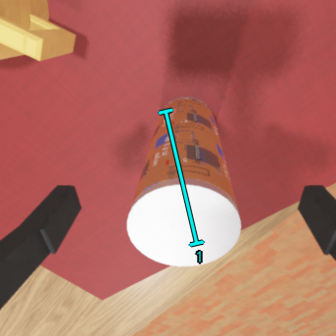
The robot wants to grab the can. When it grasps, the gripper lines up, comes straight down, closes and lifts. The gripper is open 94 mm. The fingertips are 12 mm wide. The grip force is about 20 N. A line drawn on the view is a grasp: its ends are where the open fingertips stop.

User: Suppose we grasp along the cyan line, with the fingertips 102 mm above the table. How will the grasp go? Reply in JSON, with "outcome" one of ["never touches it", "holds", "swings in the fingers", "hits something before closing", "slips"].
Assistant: {"outcome": "holds"}
